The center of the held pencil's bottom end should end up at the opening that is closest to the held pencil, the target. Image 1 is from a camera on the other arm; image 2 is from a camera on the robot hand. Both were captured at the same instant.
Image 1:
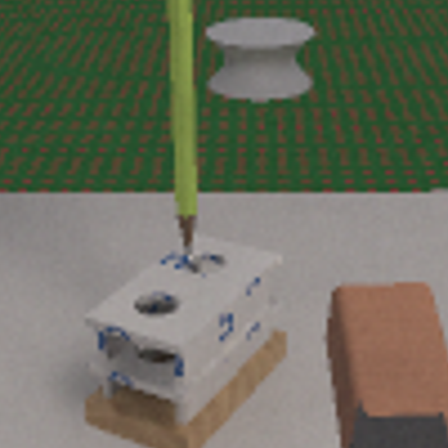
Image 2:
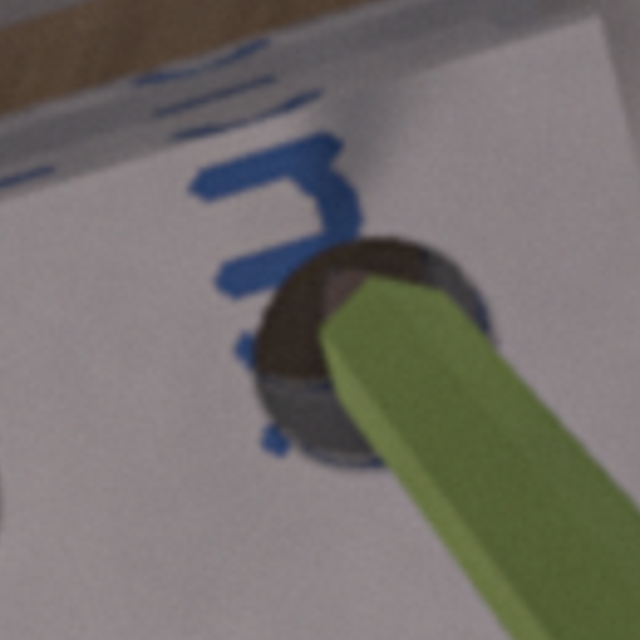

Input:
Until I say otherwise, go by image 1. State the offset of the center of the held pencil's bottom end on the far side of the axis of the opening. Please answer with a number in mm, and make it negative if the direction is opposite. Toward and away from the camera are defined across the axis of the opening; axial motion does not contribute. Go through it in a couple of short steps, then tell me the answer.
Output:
Image 1: leading end at (188, 255), opening at (205, 263)
Image 2: leading end at (334, 274), opening at (374, 354)
Let g be the gap along the axis, d the offset away from image 1's camera, and s the offset to the right in image 1
s ≈ -5.8 mm
In image 1 it looks 2.6 mm out along the axis: 0.88 g + 0.48 d = 2.6
In image 2 it looks 1.0 mm across the axis (right is positive): 0.98 d + 0.17 s = 1.0
Solving: g = 1.8 mm, d = 2.0 mm
Answer: 2.0
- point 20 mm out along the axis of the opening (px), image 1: (204, 210)
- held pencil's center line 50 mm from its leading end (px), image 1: (183, 118)
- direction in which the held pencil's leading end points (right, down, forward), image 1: [0.03, 0.94, 0.34]
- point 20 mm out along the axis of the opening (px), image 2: (445, 446)
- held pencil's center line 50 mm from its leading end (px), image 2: (533, 521)
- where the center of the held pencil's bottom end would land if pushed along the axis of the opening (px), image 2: (328, 267)
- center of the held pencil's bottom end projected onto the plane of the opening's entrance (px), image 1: (188, 260)
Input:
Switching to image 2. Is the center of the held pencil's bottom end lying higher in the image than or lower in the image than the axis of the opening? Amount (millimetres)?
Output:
higher, 5.3 mm
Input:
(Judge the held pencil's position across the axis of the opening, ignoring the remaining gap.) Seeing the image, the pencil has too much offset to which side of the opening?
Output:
The left
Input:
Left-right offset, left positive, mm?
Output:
3.0 mm
